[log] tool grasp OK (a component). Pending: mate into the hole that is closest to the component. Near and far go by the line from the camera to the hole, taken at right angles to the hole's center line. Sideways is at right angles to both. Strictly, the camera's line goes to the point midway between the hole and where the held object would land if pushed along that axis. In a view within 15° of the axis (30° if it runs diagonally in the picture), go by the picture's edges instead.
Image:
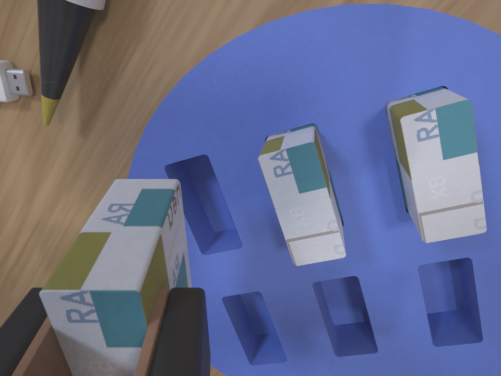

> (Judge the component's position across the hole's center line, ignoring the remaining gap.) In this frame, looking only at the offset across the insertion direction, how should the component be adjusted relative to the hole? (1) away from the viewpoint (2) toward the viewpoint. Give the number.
1
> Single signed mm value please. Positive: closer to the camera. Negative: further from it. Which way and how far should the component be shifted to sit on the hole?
-3.6
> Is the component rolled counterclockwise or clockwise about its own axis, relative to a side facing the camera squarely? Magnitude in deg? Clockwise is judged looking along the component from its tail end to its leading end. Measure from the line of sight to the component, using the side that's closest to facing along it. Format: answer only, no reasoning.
counterclockwise, 23 deg
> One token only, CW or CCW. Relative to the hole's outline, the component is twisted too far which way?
CW
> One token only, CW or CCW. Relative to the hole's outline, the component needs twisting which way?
CCW
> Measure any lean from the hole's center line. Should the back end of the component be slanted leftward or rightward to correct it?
It should be slanted leftward.
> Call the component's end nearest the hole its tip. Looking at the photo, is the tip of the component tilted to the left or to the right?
To the left.
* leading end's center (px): [156, 239]
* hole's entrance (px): [204, 208]
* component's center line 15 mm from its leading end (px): [137, 292]
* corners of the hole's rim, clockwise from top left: [162, 165], [207, 153], [243, 247], [202, 255]
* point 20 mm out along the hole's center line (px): [180, 245]
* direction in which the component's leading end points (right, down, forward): [0.00, -0.50, 0.86]
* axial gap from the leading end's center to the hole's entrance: 27.1 mm
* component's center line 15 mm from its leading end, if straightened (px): [122, 284]
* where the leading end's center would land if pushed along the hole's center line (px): [195, 188]
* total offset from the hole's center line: 6.3 mm
